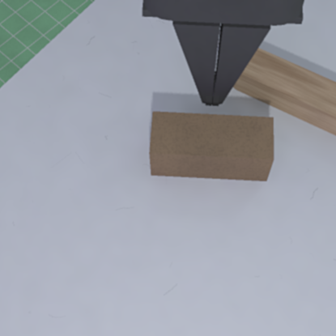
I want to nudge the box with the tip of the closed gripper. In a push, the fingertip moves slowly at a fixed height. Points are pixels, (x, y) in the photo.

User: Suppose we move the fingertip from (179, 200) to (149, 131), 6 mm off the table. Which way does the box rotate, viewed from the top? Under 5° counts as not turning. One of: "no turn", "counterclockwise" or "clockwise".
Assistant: clockwise

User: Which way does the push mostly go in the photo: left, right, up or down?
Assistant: up
